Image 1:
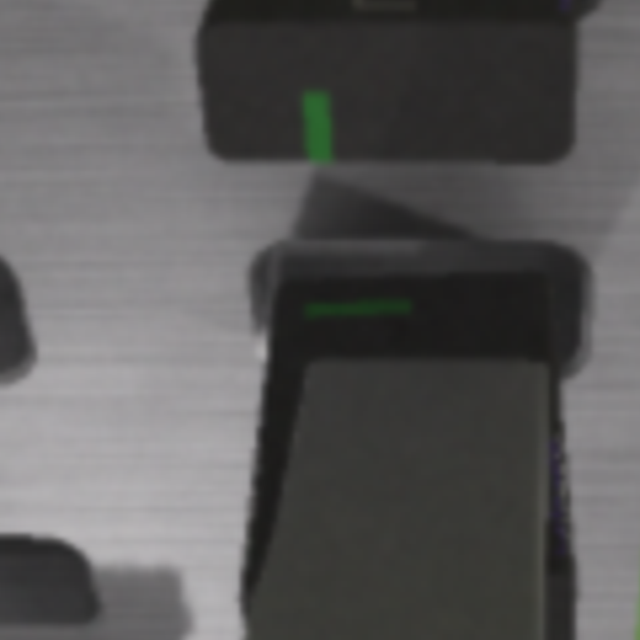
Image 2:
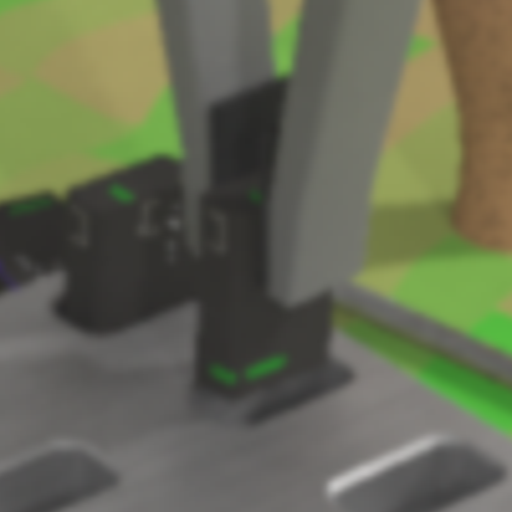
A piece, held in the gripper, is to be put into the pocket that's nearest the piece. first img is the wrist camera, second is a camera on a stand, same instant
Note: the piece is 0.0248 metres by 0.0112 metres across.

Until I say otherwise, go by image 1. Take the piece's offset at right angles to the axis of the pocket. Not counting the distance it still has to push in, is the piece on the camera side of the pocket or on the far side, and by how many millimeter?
On the camera side, 1.0 mm.
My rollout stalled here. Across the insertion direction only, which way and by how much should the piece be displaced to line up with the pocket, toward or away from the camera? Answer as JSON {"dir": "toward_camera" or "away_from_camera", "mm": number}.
{"dir": "away_from_camera", "mm": 1.0}
